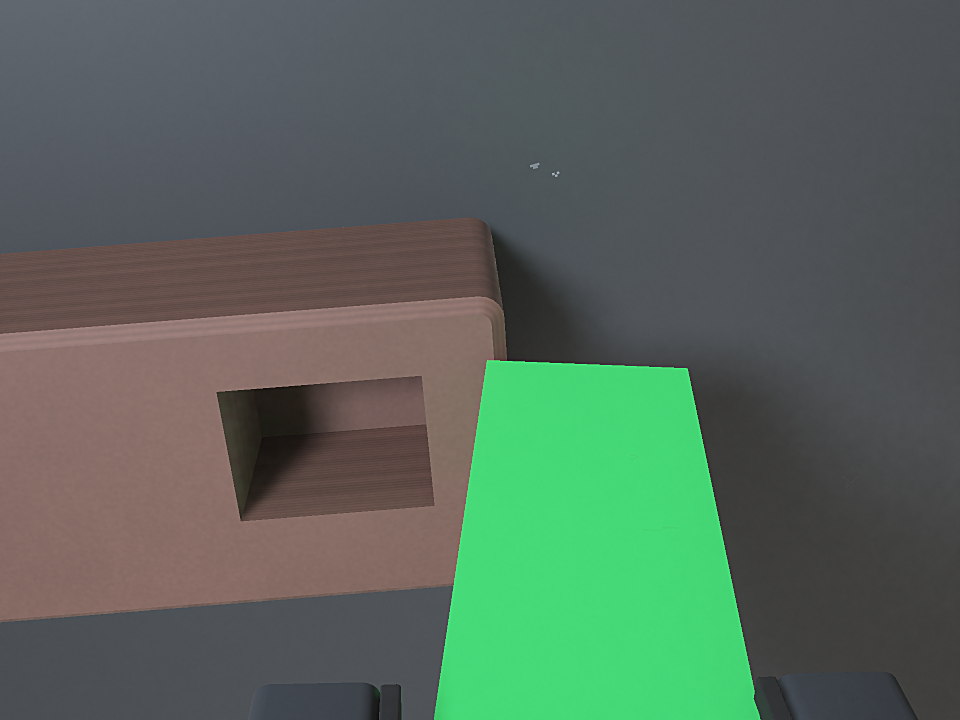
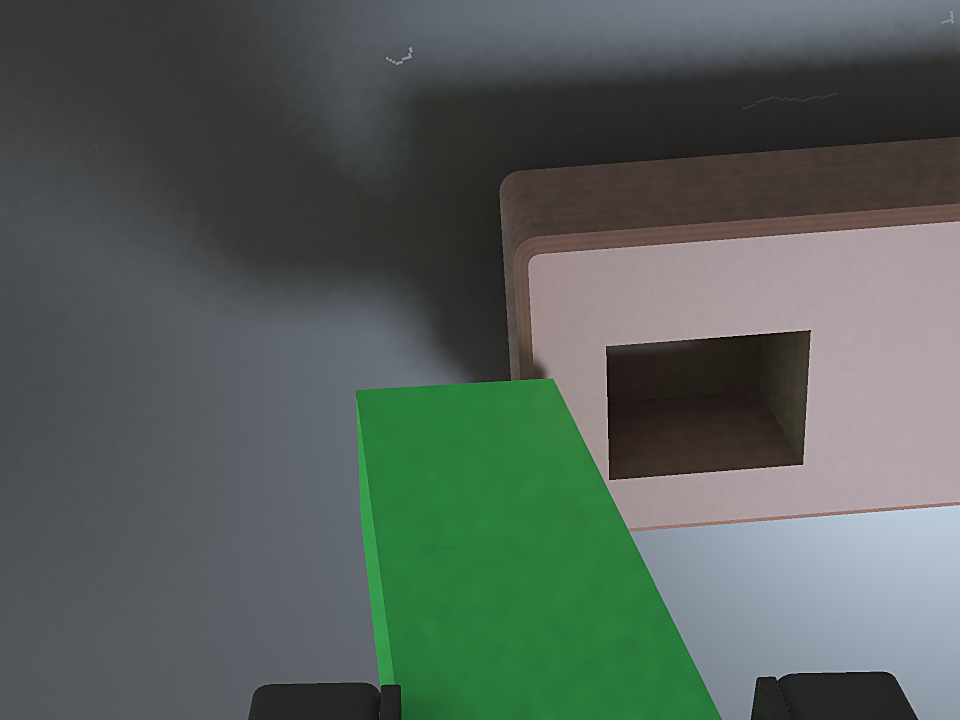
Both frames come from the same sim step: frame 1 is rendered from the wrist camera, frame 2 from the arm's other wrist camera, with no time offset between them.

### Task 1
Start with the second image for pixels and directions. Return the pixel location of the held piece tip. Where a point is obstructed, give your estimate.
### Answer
[454, 444]
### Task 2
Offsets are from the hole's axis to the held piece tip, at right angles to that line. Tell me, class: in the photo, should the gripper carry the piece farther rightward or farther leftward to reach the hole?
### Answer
It should carry it farther rightward.
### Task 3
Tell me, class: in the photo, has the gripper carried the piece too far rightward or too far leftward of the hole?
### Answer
It has carried it too far leftward.
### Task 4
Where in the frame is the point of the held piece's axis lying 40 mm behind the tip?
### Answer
[513, 652]
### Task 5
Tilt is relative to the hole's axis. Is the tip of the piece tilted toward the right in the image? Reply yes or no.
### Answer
no
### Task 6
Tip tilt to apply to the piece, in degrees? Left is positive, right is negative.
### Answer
-6°
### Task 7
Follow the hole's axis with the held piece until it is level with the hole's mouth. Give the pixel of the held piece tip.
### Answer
[454, 438]
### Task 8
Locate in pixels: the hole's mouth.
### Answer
[707, 407]
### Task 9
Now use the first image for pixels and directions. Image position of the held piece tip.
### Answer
[583, 424]
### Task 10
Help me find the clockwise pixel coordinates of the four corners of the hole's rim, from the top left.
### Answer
[216, 391], [421, 375], [434, 505], [240, 521]
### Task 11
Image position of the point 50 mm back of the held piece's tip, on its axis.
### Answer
[589, 714]
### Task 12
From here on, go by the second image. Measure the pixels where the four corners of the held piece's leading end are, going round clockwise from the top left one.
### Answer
[365, 393], [541, 383], [537, 491], [369, 503]
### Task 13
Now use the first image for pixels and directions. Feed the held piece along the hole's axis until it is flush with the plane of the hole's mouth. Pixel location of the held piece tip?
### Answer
[581, 418]
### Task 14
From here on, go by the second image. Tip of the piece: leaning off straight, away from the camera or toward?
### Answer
Toward
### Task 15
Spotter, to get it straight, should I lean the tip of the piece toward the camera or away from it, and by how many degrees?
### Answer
Away from the camera, 2°
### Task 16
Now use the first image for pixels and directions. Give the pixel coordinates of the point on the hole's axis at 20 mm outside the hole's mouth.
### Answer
[314, 544]
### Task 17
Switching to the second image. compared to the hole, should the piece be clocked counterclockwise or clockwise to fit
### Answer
counterclockwise
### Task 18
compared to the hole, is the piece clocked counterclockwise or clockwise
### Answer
clockwise
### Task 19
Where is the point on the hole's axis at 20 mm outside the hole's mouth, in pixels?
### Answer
[748, 491]
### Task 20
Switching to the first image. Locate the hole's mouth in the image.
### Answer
[328, 450]
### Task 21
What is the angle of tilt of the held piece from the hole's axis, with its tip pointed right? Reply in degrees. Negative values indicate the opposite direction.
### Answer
6
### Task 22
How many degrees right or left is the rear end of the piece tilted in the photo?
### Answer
6° left.
